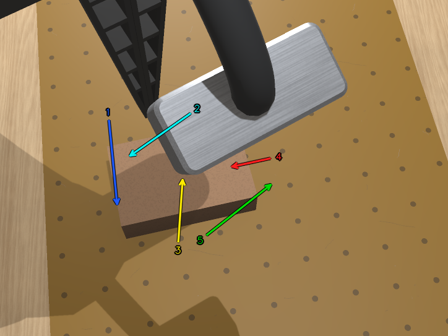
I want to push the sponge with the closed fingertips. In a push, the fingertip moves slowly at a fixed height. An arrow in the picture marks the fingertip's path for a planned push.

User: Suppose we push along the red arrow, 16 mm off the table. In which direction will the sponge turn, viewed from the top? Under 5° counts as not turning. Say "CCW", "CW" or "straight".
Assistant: straight
